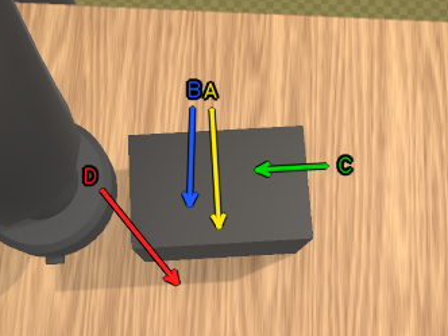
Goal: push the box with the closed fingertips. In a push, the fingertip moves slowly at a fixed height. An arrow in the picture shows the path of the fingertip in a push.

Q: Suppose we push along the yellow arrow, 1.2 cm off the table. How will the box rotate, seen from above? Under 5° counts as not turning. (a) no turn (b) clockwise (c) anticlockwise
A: a
